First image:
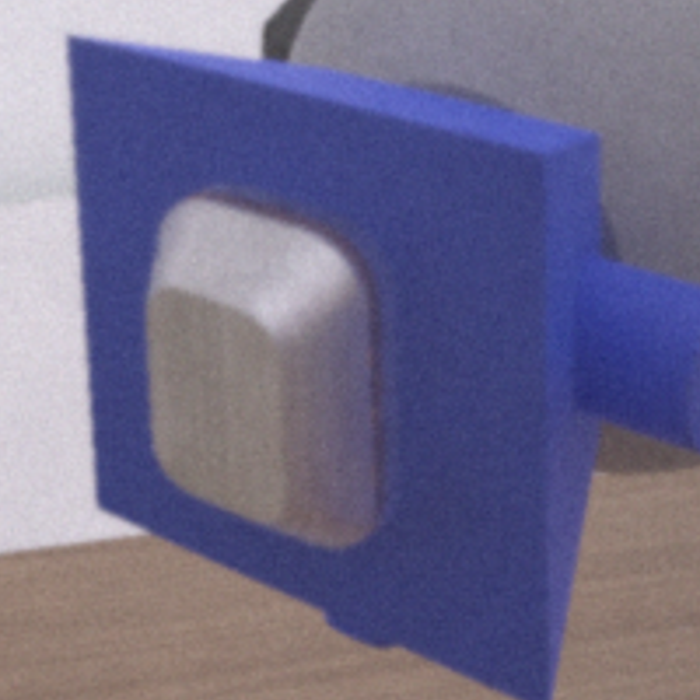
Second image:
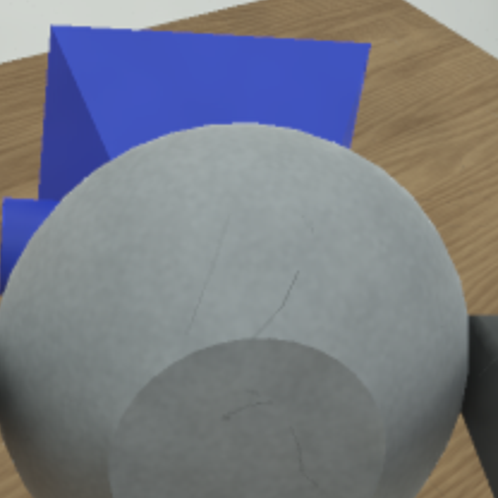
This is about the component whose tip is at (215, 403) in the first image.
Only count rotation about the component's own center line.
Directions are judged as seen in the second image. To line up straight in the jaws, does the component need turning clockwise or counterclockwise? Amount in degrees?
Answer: 4° counterclockwise
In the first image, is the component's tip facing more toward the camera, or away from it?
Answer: toward
